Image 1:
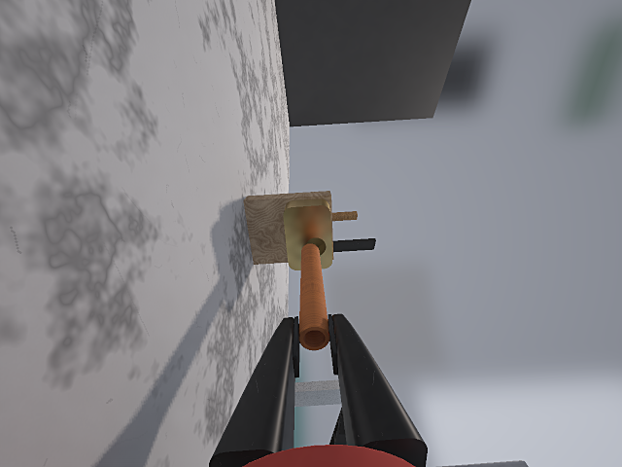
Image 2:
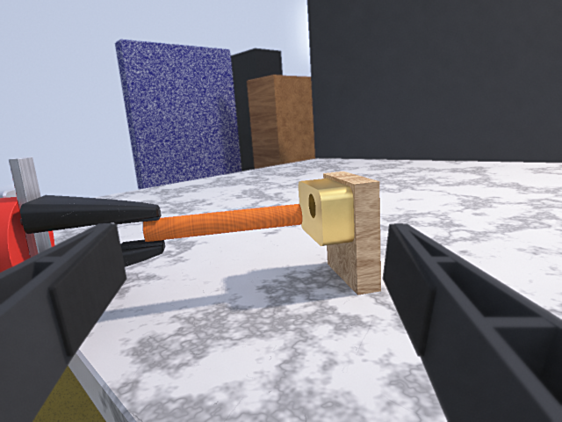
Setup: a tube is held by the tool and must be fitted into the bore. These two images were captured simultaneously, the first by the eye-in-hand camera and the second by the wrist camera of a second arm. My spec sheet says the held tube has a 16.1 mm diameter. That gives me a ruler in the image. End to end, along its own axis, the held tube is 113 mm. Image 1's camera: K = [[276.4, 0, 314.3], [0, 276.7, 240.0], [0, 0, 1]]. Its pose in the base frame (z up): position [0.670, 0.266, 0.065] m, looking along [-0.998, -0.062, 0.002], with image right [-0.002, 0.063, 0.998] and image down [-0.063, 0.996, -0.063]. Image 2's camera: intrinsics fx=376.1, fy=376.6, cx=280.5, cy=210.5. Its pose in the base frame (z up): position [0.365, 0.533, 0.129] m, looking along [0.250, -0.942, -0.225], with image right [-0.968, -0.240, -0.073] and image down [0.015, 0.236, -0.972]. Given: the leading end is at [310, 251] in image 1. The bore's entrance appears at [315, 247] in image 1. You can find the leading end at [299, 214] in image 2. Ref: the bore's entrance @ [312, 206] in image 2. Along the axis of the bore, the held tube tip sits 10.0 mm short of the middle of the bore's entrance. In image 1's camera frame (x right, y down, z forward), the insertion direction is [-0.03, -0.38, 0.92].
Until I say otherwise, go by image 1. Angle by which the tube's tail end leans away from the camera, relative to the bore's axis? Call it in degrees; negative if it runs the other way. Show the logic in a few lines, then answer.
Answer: If it were straight, the tube would be seen about 25° from end-on
It's seen about 23° from end-on
Its tail end leans 25 - 23 = 2° closer to the camera, so its leading end points farther from the camera
=> -2
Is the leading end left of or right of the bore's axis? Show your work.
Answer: Leading end at [310, 251], bore at [315, 247]
Gap along the axis ≈ 10.0 mm
Pushed straight in, it lands at [310, 247]
Its miss has a component of 5.6 px left
Scale that way ≈ 1.08 px/mm
Offset = 5.6 / 1.08 = 5.2 mm
=> Left
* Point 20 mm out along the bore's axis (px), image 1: [316, 256]
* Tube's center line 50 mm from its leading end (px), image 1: [311, 279]
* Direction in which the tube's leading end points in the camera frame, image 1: [-0.03, -0.36, 0.93]
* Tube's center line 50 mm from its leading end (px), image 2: [234, 221]
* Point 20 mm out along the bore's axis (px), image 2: [286, 209]
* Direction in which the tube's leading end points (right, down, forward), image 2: [0.98, -0.10, 0.16]
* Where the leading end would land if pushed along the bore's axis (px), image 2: [312, 212]
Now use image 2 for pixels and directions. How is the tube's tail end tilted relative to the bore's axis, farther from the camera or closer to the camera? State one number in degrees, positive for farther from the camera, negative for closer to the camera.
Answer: 2
